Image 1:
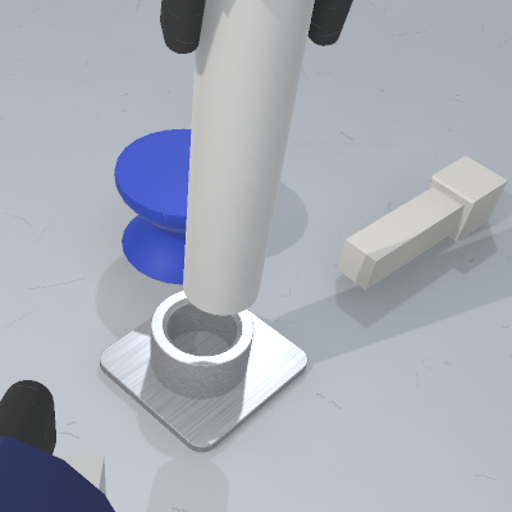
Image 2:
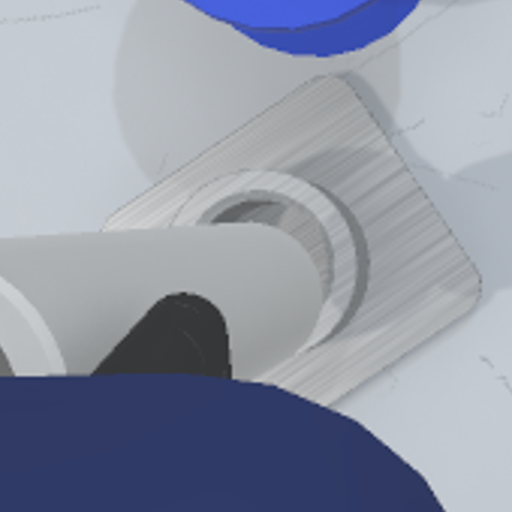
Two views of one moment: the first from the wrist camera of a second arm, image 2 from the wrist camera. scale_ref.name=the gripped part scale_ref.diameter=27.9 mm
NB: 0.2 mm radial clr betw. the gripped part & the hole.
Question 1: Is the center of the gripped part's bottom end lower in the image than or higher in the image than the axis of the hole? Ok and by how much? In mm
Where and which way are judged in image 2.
lower, 5.5 mm
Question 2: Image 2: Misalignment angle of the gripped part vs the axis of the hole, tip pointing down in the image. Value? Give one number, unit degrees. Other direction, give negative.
-3
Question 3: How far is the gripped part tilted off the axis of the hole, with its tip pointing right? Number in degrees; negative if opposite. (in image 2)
1
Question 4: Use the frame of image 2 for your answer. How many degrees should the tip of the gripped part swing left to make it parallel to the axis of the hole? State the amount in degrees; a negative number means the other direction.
1
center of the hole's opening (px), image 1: (202, 325)
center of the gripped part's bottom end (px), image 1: (221, 285)
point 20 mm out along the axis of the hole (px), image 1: (206, 289)
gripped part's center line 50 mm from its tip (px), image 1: (234, 175)
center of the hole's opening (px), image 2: (259, 265)
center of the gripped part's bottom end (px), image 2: (248, 295)
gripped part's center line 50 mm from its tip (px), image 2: (160, 324)
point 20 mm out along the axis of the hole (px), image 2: (235, 266)
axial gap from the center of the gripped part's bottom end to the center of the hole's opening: 27.1 mm
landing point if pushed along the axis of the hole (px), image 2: (278, 291)
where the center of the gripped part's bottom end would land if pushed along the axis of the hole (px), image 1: (215, 334)
